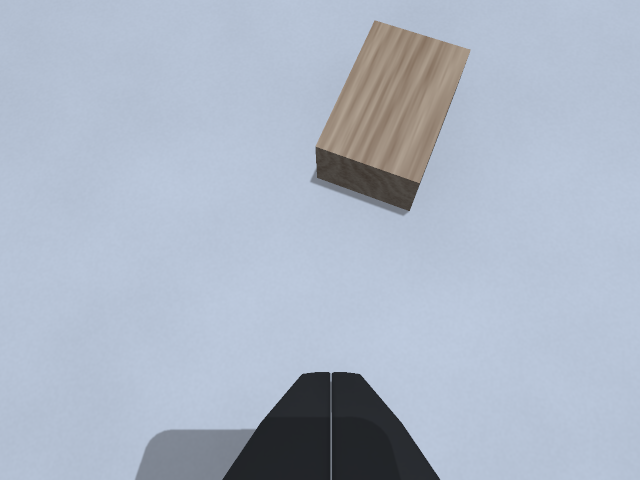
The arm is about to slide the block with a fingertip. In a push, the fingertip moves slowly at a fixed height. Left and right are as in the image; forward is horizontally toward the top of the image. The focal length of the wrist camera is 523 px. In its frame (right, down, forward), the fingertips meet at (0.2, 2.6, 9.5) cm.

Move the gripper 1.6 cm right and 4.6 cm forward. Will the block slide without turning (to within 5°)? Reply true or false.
false
